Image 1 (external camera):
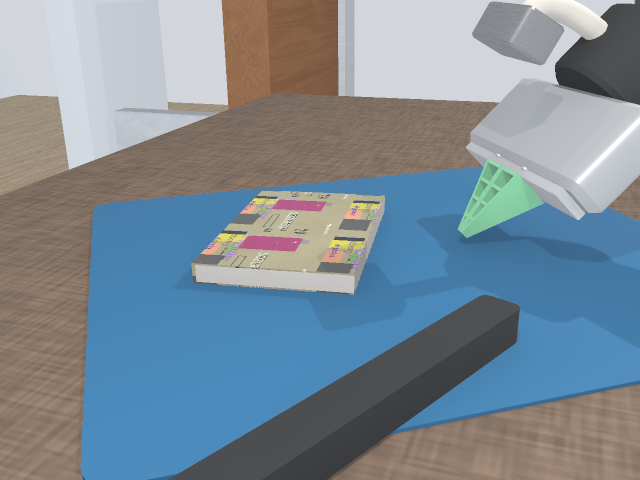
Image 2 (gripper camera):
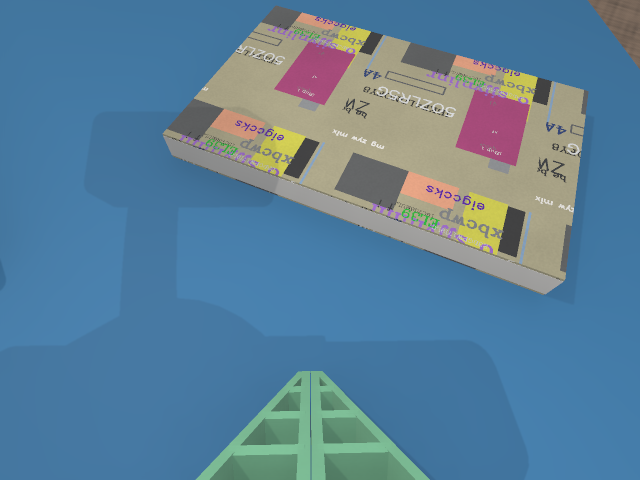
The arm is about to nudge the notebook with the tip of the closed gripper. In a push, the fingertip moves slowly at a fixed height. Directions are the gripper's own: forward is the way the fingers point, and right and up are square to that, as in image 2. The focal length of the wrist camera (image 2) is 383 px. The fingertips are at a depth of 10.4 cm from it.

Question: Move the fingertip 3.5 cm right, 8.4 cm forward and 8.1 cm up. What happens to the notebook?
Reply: It slides along with almost no turn.

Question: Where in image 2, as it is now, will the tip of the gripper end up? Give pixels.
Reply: (390, 90)

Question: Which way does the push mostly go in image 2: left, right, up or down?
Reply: up
